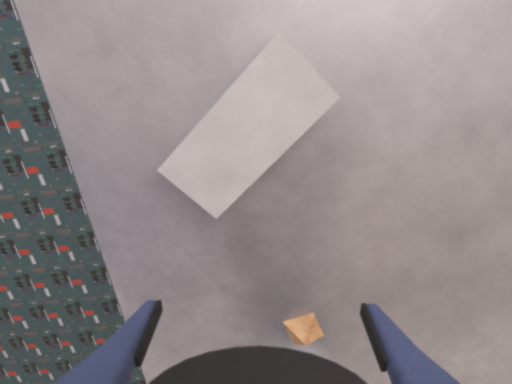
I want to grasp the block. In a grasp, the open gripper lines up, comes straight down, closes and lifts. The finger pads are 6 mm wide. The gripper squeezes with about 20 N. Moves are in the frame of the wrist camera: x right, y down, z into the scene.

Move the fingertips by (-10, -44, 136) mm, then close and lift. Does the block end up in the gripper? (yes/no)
no

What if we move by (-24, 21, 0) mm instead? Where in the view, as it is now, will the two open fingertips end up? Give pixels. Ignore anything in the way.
(108, 351) and (305, 355)

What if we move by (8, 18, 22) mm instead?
(189, 326) and (362, 329)

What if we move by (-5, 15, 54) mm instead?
(179, 299) and (324, 301)

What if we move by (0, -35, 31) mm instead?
(178, 221) and (341, 223)

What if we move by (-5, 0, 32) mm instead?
(170, 284) and (332, 287)

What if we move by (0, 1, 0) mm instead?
(162, 305) and (360, 309)

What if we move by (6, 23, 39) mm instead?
(193, 322) and (349, 324)

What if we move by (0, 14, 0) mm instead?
(162, 336) and (360, 339)
